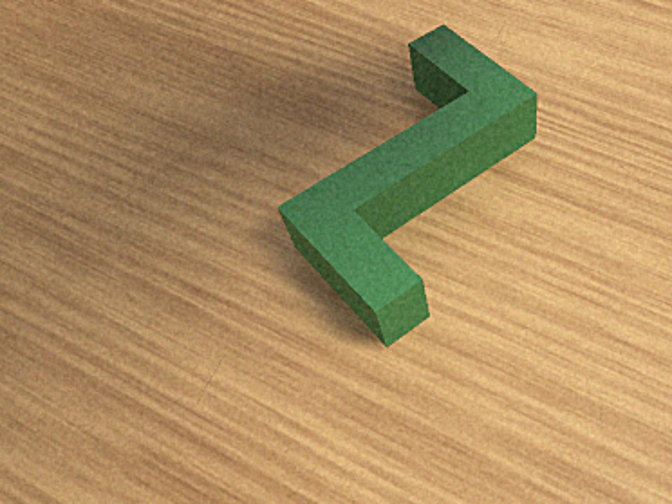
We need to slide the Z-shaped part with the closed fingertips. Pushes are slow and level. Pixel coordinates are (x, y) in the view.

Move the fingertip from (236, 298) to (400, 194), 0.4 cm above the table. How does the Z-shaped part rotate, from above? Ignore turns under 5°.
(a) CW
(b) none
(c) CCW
b
